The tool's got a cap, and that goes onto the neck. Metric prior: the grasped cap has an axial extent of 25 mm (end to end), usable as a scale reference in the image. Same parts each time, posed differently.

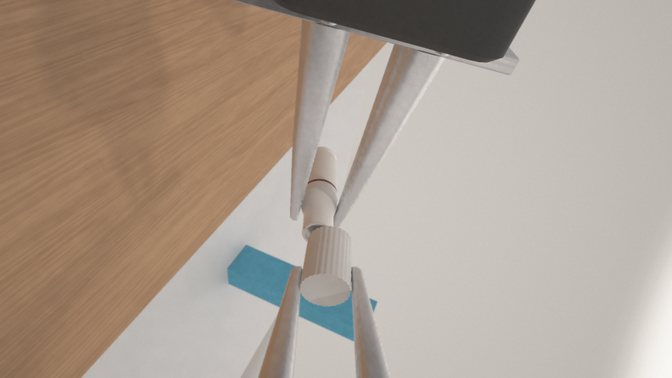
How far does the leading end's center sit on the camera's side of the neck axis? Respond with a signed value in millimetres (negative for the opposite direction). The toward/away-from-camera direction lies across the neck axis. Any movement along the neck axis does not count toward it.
4.2
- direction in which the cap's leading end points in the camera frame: [0.06, -0.60, 0.80]

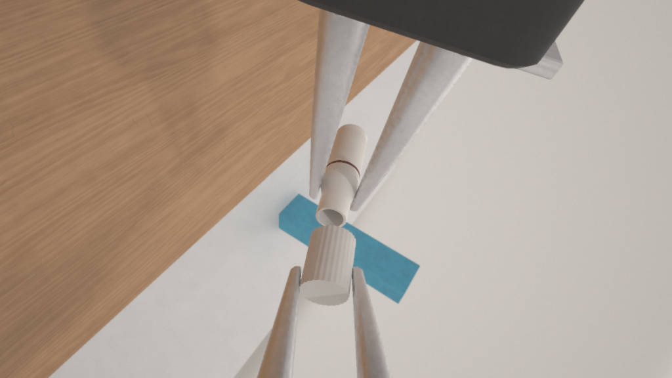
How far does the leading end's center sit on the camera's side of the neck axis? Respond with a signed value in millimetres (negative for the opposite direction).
2.3
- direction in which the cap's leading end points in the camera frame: [0.14, -0.71, 0.69]

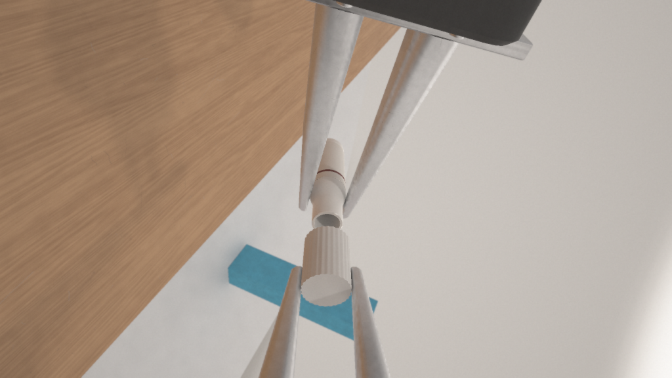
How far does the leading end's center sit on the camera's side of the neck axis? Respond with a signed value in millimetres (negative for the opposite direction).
0.0
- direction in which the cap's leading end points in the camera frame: [-0.01, -0.60, 0.80]

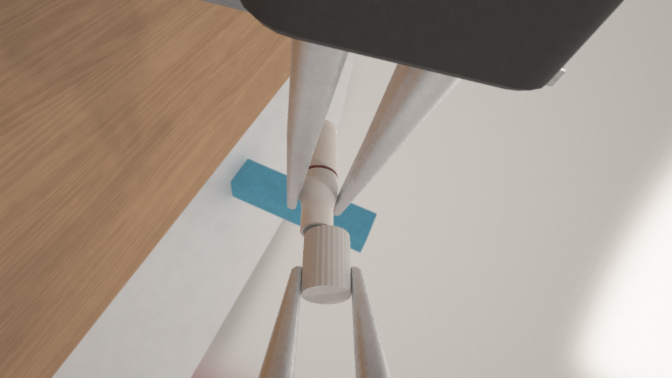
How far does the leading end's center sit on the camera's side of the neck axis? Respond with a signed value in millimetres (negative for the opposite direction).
0.7
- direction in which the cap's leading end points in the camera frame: [0.00, -0.80, 0.61]

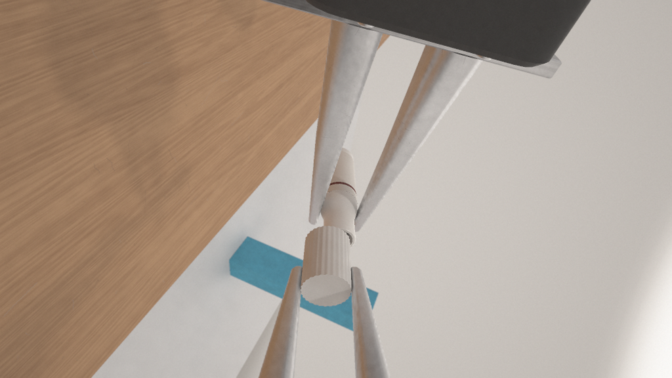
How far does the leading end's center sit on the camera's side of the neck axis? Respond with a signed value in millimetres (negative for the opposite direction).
2.7
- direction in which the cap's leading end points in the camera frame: [0.00, -0.61, 0.79]

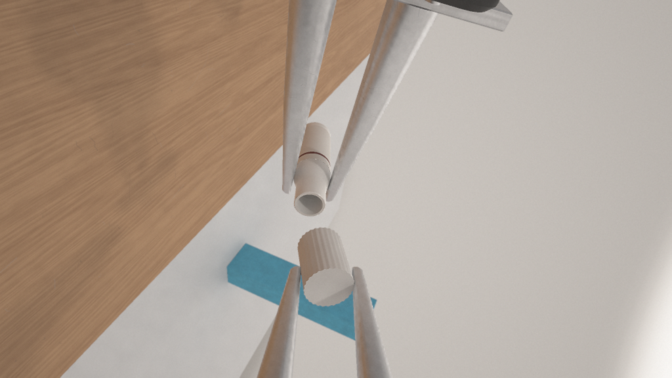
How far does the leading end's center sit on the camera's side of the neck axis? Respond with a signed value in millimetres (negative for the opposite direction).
-9.7
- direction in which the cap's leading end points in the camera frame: [-0.18, -0.49, 0.85]
